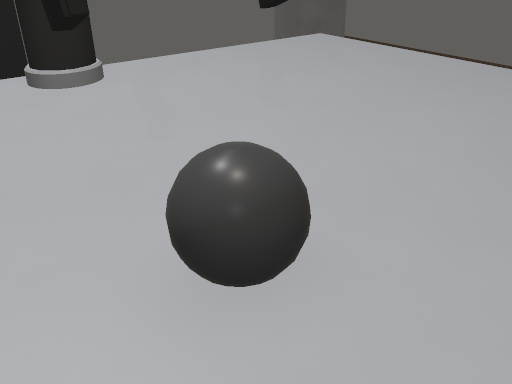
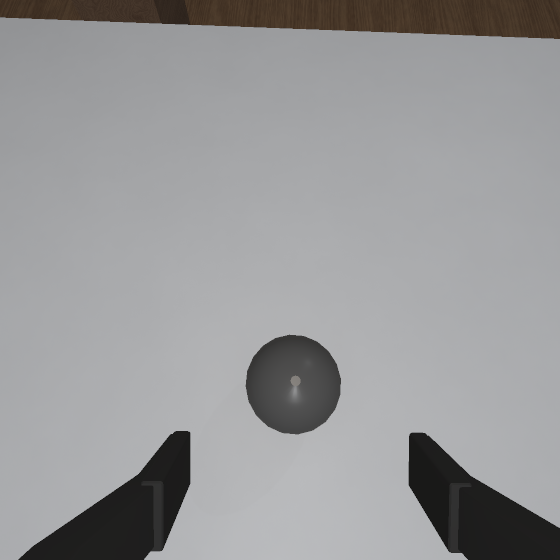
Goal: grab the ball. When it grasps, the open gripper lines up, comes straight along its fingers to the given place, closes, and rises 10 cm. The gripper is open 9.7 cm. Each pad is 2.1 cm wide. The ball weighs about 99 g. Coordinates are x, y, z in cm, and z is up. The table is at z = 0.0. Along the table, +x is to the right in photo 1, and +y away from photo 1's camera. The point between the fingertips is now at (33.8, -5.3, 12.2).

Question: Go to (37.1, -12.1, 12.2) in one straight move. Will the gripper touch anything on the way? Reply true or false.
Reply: false
